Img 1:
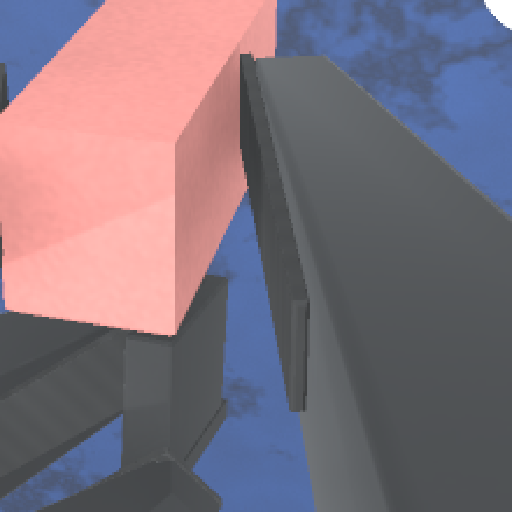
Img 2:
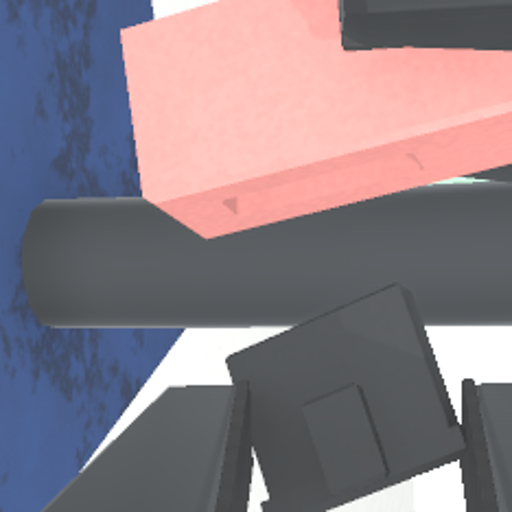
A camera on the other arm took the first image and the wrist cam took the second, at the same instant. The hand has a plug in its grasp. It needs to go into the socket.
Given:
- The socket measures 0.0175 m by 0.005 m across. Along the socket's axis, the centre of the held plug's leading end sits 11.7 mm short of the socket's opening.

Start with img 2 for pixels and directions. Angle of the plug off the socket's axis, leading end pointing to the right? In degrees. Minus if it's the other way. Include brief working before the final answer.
Leading end at (317, 323)
10 mm back along its center line: (353, 430)
If it were straight, that would be at (334, 435)
The difference has a component of 19.4 px to the right
At about 11.67 px/mm, that's 19.4 / 11.67 = 1.7 mm
Its back end leans asin(1.7 / 10) = 10° that way, so its leading end points to the left
Answer: -10

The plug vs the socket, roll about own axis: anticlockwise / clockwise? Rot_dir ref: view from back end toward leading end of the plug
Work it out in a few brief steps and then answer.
Across its leading end, its midline runs from (232, 360) to (405, 285)
Matched to the socket, that would run from (230, 359) to (407, 286)
So it's rolled about 3° anticlockwise
Answer: Anticlockwise

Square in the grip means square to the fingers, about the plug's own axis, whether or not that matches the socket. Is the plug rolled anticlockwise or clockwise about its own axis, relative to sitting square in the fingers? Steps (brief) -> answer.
Across its leading end, its midline runs from (232, 360) to (405, 285)
Square in the fingers, that would run from (224, 353) to (409, 294)
So it's rolled about 20° anticlockwise
Answer: Anticlockwise

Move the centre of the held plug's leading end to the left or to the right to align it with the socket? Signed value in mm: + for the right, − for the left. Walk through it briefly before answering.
Leading end at (317, 323), socket at (322, 185)
Gap along the axis ≈ 11.7 mm
Pushed straight in, it lands at (297, 196)
Its miss has a component of 25.9 px to the left
Scale that way ≈ 11.39 px/mm
Offset = 25.9 / 11.39 = 2.3 mm
Answer: 2.3

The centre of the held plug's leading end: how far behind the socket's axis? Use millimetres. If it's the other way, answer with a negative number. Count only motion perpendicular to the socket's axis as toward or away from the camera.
1.7

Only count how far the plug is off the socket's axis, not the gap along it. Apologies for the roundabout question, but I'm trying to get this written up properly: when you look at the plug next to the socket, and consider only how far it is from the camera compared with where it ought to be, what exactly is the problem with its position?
It's too far from the camera

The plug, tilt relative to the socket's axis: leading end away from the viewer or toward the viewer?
Away

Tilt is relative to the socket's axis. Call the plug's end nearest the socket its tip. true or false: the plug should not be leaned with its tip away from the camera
true
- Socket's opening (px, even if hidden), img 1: (160, 202)
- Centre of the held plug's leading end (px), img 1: (179, 304)
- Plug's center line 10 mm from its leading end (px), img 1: (175, 403)
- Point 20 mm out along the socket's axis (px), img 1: (161, 393)
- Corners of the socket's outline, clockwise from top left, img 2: (219, 201), (412, 151), (425, 169), (239, 216)
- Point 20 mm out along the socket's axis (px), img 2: (357, 408)
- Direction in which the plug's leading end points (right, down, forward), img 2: [-0.31, -0.93, 0.20]
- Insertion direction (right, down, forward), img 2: [-0.15, -0.98, 0.16]
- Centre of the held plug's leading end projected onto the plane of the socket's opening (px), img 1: (179, 190)
